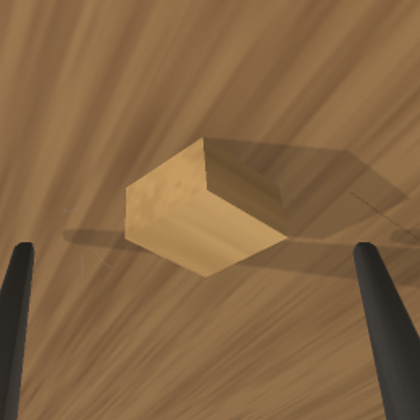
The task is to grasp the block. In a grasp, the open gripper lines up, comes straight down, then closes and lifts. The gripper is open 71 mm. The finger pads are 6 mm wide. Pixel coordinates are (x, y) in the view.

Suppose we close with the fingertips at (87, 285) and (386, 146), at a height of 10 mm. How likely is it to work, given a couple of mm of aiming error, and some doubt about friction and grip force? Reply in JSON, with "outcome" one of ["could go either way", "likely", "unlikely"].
{"outcome": "could go either way"}
